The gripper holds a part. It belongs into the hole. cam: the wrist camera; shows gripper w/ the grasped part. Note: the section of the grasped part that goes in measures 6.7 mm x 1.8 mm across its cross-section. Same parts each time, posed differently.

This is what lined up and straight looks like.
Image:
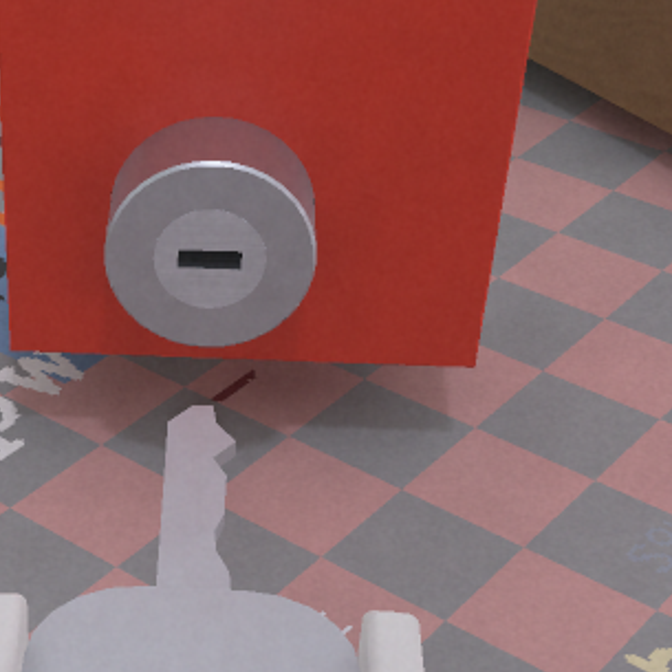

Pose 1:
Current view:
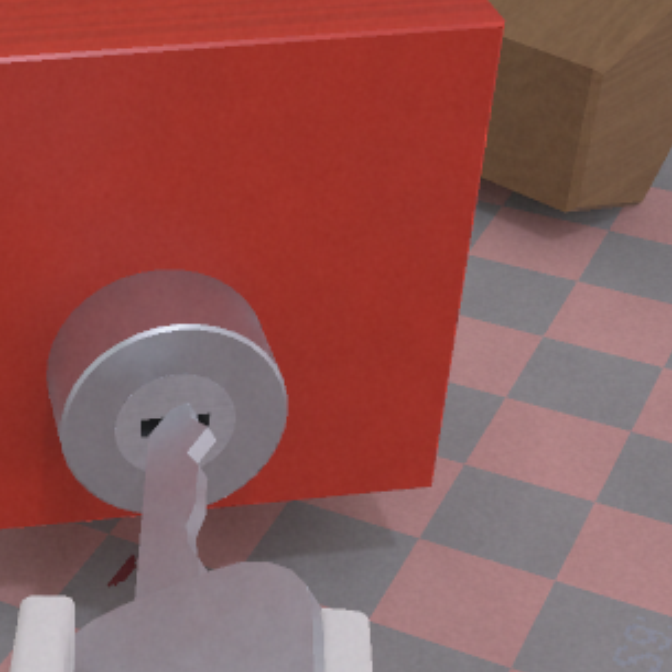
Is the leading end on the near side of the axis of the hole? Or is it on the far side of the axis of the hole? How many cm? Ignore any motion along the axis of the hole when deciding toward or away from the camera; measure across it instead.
Near side, 0.43 cm
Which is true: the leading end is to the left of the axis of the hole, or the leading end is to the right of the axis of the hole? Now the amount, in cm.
Right, 0.12 cm
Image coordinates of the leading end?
(183, 412)

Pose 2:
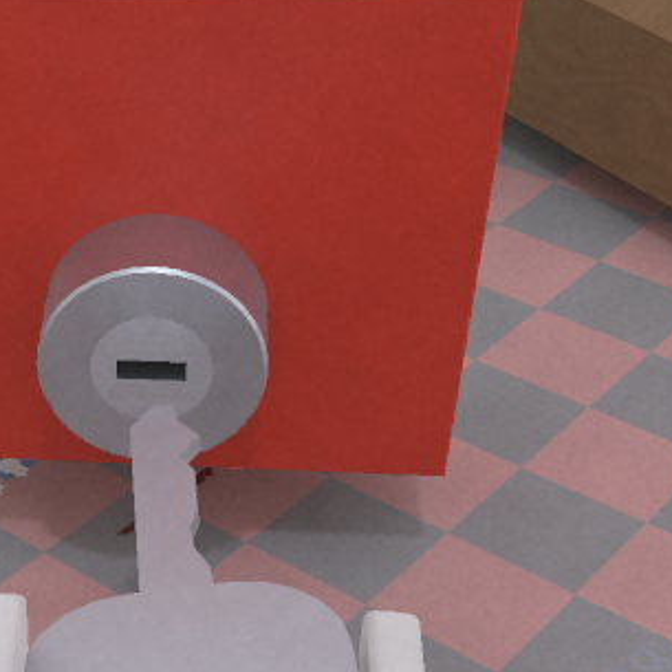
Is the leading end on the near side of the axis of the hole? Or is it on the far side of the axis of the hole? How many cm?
Near side, 0.01 cm
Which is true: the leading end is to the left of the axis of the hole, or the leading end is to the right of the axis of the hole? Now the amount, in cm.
Right, 0.16 cm
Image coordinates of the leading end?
(163, 412)

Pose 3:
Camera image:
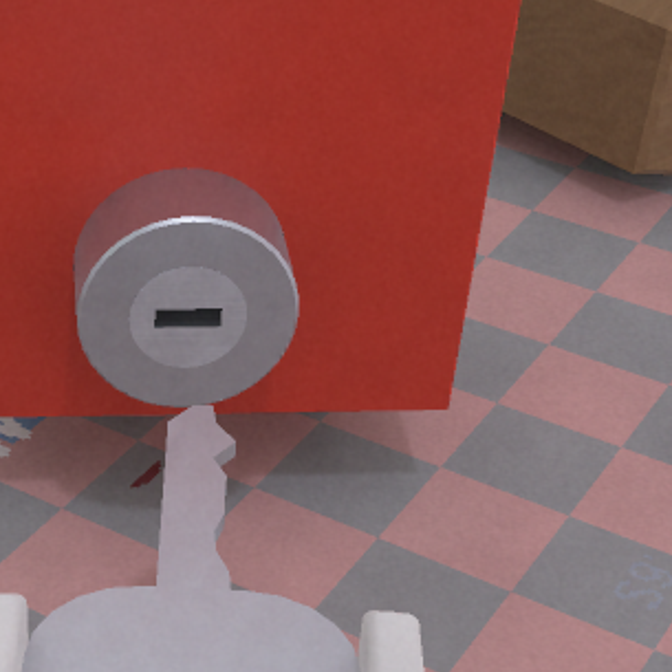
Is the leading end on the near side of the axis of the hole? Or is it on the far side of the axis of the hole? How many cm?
0.00 cm
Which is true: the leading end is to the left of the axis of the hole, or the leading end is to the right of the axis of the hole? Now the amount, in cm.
0.00 cm
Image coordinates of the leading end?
(202, 413)

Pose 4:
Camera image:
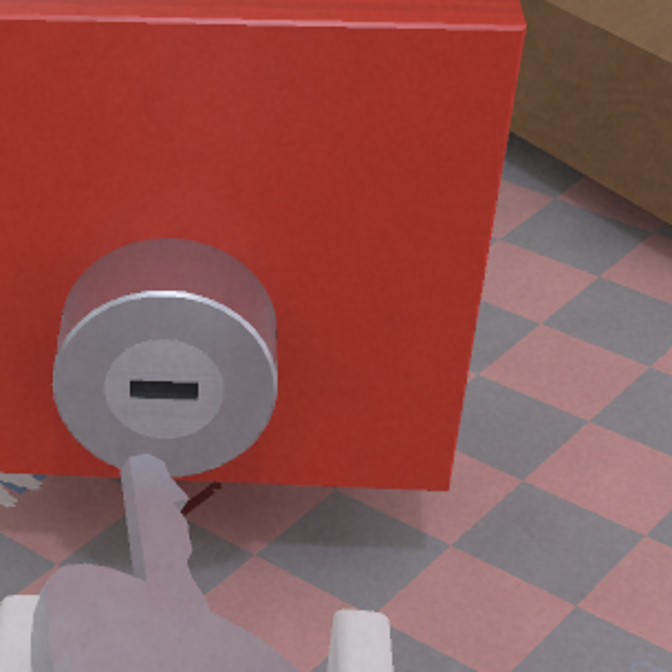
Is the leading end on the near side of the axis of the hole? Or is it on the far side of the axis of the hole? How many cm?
Far side, 0.14 cm
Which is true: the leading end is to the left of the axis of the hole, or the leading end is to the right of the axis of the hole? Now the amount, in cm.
Left, 0.07 cm
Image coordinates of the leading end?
(151, 464)

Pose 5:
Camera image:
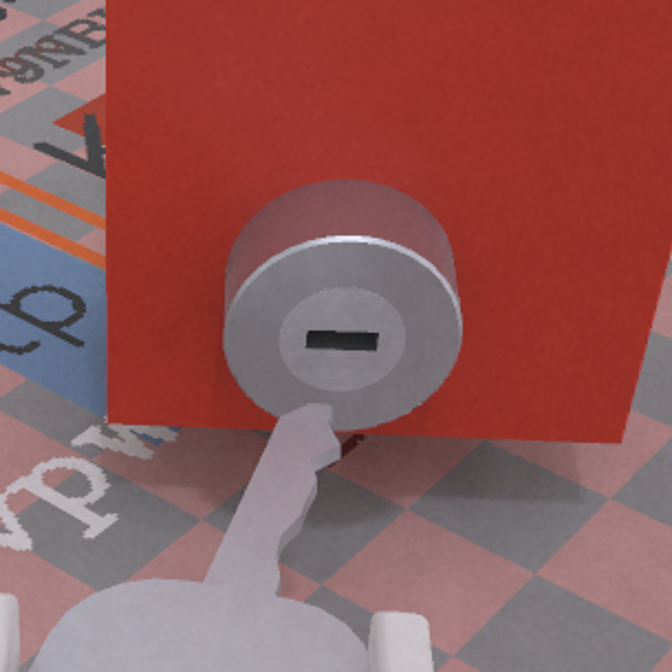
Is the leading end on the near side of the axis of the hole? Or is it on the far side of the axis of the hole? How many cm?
Far side, 0.18 cm
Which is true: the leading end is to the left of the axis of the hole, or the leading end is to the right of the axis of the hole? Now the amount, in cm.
Left, 0.23 cm
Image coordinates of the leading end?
(321, 411)

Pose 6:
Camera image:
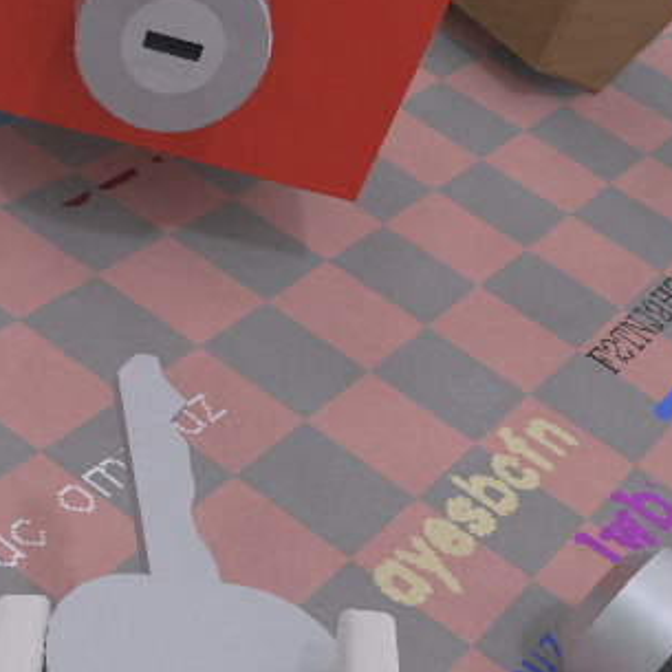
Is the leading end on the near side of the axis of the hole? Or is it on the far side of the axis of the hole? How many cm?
Far side, 0.13 cm
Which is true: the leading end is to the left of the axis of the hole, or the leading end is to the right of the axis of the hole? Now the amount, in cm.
Left, 0.46 cm
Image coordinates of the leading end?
(143, 361)

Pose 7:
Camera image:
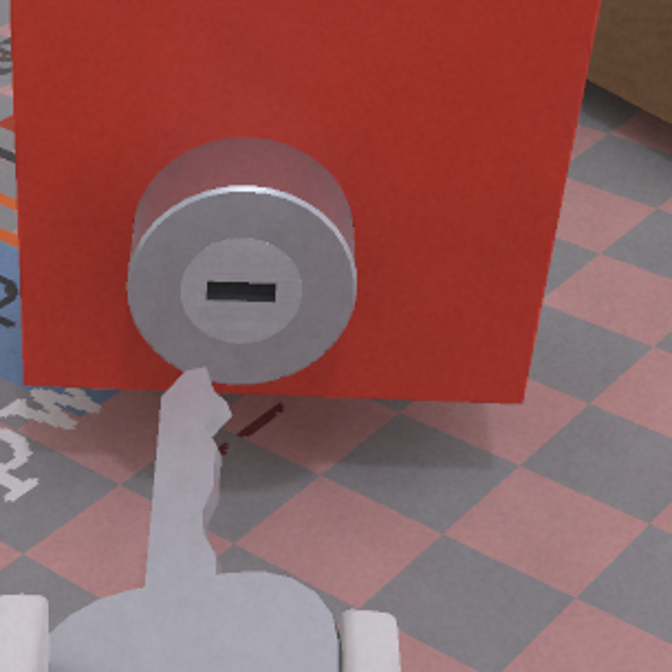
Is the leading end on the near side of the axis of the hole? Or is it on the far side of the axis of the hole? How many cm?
Far side, 0.04 cm
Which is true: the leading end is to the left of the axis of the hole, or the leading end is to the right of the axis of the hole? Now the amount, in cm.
Left, 0.40 cm
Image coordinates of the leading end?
(198, 375)
